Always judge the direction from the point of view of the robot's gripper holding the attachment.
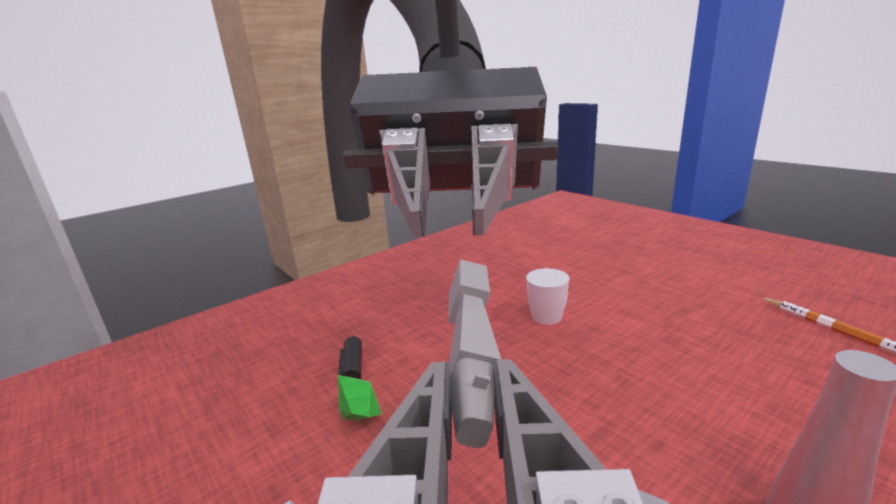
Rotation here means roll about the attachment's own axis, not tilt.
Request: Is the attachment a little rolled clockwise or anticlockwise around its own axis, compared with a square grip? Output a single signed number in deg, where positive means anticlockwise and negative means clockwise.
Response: -19
